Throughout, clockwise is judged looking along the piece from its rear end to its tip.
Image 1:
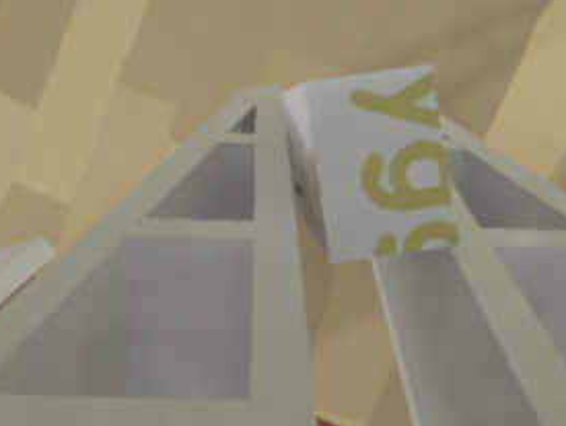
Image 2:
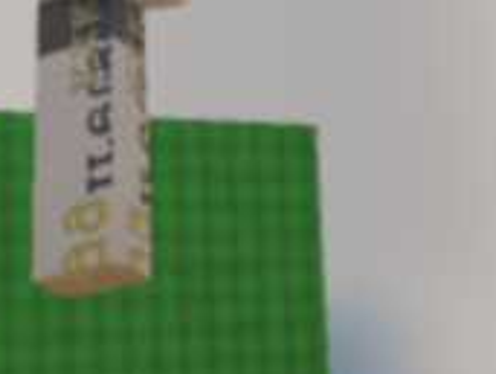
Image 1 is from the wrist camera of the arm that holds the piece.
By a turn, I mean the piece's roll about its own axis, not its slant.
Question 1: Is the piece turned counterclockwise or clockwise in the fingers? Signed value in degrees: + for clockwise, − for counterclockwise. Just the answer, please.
-10

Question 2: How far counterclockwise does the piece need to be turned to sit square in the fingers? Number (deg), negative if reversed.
-10

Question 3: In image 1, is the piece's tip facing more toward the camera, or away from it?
away
